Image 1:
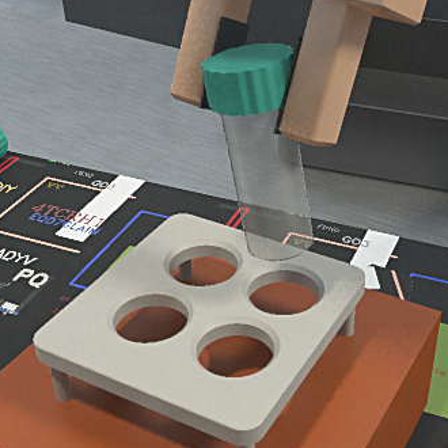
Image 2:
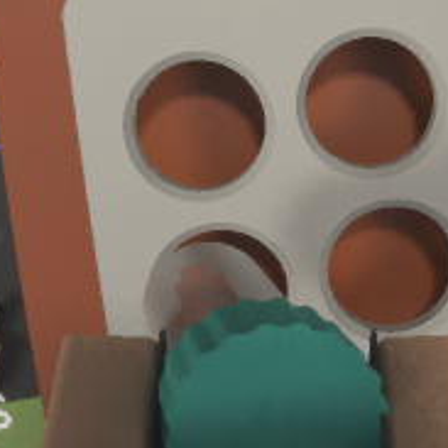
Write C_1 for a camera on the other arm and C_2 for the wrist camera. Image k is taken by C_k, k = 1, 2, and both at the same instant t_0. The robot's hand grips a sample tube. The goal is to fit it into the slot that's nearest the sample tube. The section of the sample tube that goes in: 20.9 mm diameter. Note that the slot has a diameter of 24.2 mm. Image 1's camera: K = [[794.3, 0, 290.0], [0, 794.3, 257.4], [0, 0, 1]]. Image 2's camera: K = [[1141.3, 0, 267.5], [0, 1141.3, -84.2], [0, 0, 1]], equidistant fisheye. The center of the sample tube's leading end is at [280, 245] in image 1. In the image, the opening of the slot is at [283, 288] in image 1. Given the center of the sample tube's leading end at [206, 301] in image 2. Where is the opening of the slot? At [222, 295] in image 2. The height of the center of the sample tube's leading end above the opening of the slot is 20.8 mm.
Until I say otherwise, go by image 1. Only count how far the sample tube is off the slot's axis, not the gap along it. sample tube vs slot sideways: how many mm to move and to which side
0.9 mm, right

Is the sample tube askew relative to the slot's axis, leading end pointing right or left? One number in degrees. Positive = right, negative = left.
9

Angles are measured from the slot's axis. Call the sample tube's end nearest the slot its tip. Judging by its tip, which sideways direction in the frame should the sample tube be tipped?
Left

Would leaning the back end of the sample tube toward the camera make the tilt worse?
No

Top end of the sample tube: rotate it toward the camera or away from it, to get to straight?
Toward

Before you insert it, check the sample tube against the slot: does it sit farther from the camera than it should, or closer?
Closer

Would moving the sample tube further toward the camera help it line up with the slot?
No
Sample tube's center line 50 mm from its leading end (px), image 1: [253, 93]
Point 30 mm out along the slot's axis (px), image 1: [283, 213]
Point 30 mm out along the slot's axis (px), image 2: [215, 341]
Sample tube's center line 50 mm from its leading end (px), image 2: [262, 401]
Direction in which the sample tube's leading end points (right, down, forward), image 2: [-0.19, 0.08, 0.98]
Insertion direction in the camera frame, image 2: [0.00, 0.08, 1.00]
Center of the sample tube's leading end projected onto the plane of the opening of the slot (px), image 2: [212, 273]
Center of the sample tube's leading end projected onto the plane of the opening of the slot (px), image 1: [280, 296]

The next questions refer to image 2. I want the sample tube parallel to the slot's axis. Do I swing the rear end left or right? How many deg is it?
Left, 11 degrees

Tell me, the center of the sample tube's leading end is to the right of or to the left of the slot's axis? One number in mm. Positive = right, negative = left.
-1.9

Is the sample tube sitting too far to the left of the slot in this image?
Yes
